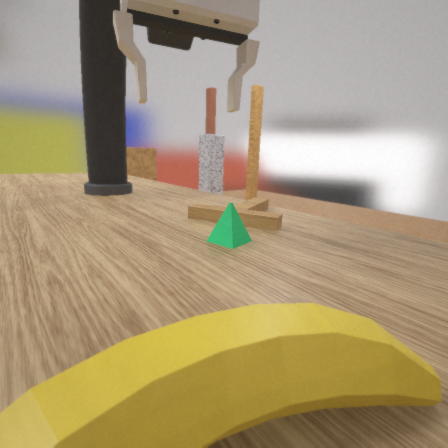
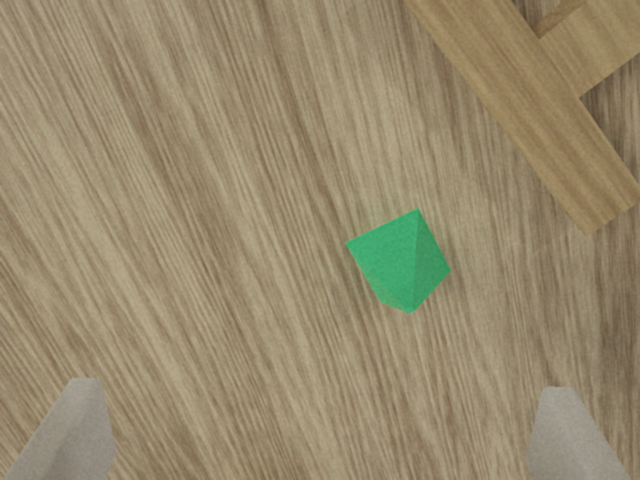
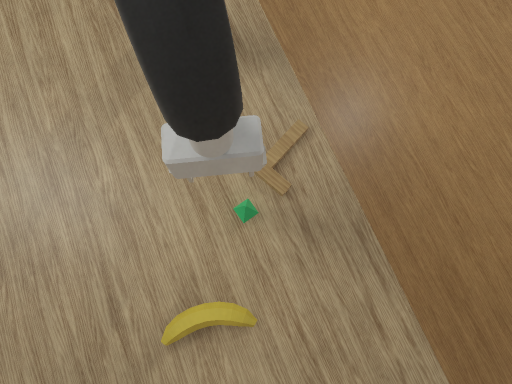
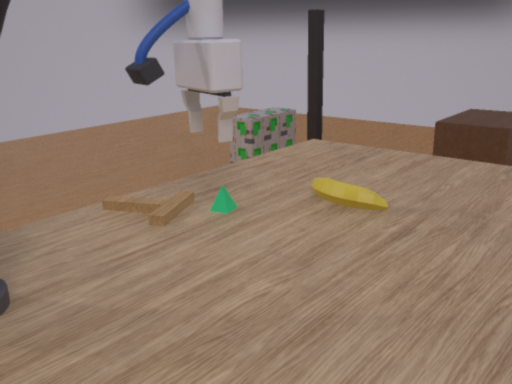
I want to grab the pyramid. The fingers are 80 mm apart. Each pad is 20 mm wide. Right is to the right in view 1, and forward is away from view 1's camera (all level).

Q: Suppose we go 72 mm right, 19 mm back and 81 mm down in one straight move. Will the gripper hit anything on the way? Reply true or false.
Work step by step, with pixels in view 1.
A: Path of the gripper's tip: [190, 106] to [264, 199]
Height above the table: 124 mm to 43 mm
Nothing is in the way.
Answer: false
